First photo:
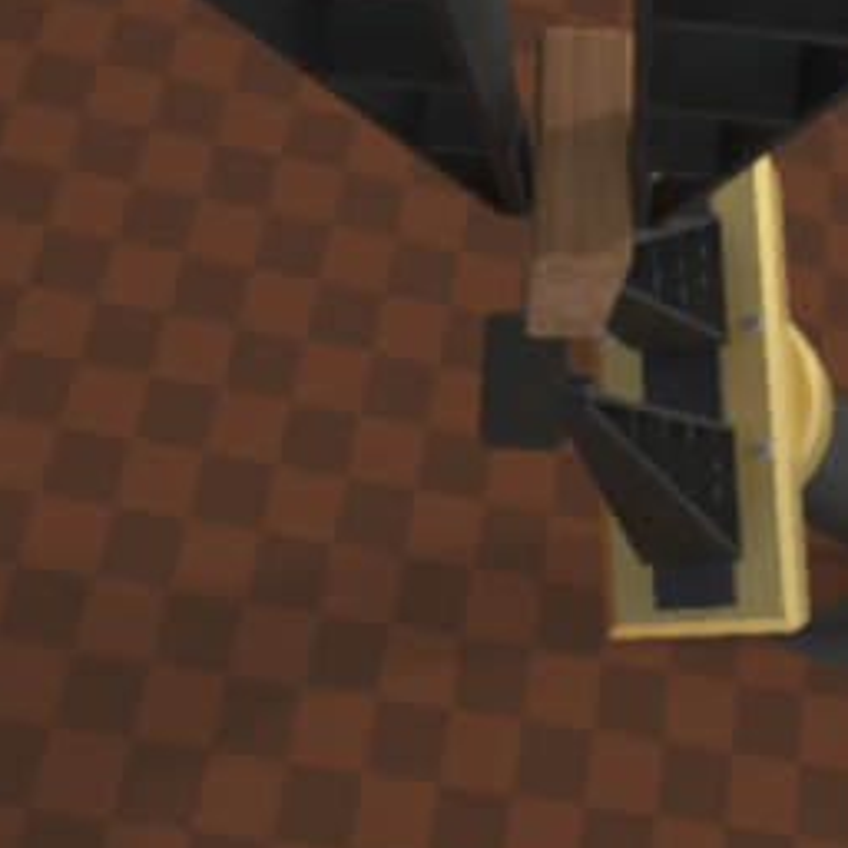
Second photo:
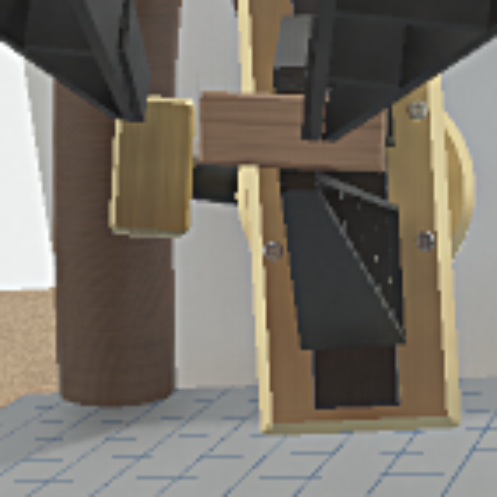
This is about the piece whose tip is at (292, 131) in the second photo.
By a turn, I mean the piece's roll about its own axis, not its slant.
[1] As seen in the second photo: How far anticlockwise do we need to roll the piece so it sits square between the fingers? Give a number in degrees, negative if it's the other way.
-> +6
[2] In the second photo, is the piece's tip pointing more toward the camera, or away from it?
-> toward
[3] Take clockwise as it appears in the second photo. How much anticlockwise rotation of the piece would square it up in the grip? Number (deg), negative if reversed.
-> +6
